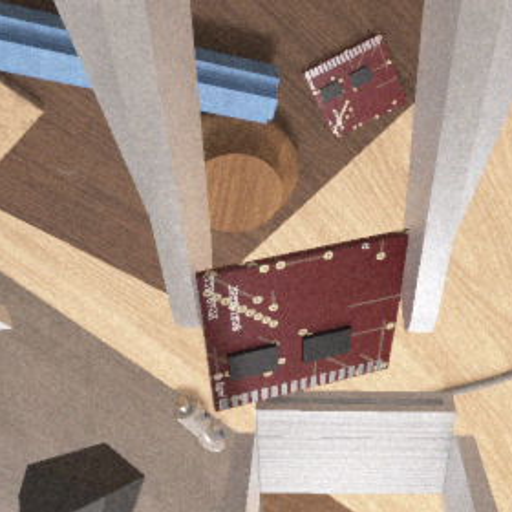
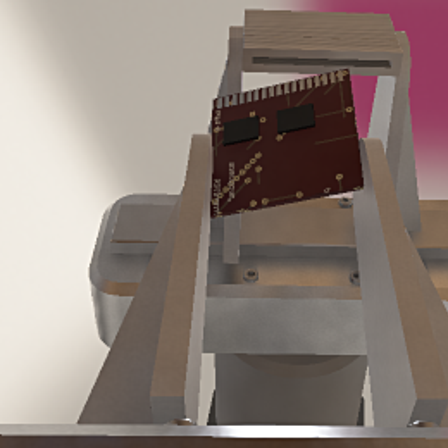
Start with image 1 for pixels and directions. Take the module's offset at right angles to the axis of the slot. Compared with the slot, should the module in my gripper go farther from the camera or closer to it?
It should go farther from the camera.
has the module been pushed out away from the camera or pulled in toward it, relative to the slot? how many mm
pulled in toward the camera, 4.0 mm
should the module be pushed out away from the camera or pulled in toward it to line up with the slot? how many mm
pushed out away from the camera, 4.0 mm
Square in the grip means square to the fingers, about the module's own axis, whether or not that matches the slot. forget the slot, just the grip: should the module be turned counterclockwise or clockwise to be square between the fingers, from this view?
clockwise
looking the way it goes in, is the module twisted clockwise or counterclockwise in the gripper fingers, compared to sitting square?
counterclockwise
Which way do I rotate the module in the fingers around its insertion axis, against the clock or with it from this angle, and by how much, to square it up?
With the clock, 19°
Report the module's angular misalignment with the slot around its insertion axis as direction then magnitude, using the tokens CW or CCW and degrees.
CCW 20
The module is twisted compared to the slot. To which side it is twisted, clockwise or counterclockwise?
Counterclockwise
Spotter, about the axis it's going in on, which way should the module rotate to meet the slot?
Clockwise
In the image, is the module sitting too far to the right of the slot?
No
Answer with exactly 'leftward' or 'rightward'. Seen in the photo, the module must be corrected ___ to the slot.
rightward
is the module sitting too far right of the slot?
no
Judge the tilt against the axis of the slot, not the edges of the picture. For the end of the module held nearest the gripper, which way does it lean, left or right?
right
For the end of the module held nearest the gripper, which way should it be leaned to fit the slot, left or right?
left
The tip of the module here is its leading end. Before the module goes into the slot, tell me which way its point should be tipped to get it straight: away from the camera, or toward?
Toward
